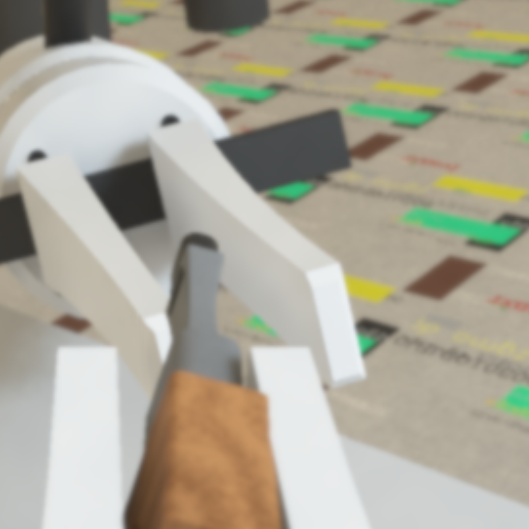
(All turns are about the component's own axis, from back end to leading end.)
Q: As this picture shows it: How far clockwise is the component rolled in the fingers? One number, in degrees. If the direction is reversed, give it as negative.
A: 14

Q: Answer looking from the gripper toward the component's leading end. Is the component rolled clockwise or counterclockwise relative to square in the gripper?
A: Clockwise
